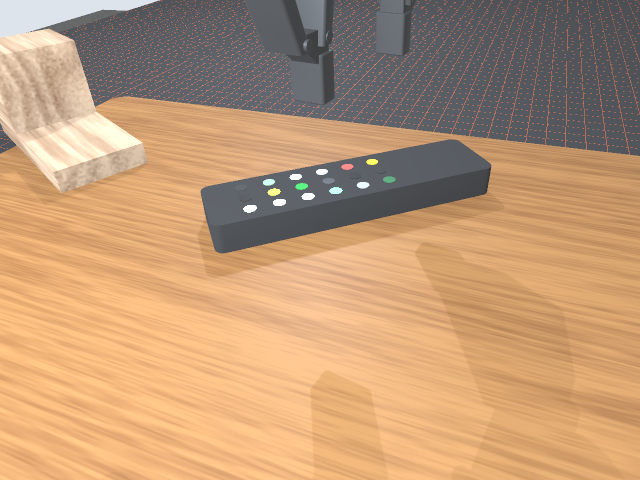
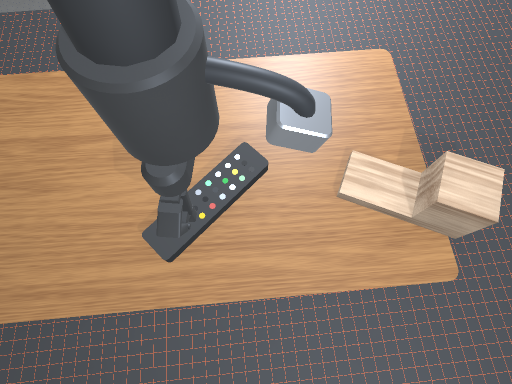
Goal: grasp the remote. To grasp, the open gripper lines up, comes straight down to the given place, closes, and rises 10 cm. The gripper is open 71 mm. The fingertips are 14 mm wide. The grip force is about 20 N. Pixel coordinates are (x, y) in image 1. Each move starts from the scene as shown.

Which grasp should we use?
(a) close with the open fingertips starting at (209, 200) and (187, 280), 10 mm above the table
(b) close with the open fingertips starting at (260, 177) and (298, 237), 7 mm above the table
(b)

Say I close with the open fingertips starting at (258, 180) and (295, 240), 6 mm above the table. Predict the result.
It's held firmly, and lifts cleanly.

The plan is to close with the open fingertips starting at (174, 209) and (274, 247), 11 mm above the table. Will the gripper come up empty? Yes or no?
Yes
